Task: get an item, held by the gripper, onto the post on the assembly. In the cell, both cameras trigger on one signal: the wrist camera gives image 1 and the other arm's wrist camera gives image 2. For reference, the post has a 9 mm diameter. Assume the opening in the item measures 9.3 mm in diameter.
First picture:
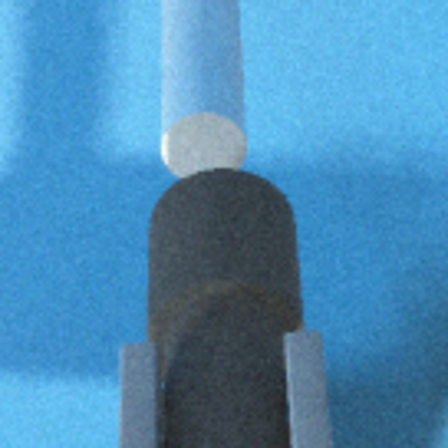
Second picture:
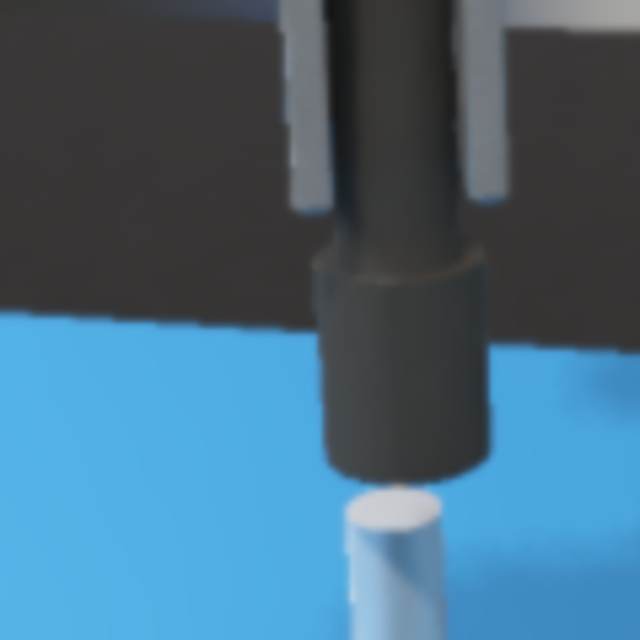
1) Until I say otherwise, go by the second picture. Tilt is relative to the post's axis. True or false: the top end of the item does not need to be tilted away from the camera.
True
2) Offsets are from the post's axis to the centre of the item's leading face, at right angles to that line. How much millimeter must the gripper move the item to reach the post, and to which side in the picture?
2 mm to the left
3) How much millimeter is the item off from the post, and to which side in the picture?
2 mm to the right
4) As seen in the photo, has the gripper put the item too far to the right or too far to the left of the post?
It has put it too far to the right.
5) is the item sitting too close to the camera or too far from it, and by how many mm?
too close to the camera, 5 mm
